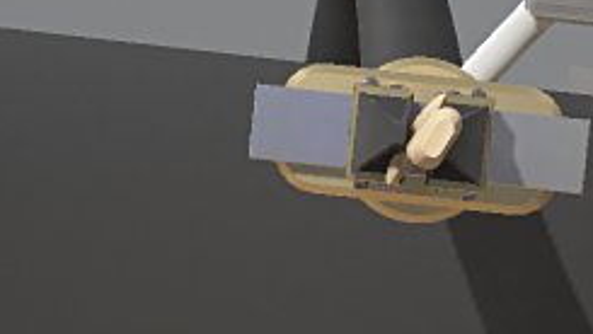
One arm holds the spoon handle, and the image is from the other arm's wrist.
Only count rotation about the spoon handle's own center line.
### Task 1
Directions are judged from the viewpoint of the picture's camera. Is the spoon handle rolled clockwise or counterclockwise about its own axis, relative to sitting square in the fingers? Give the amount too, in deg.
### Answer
26 degrees clockwise
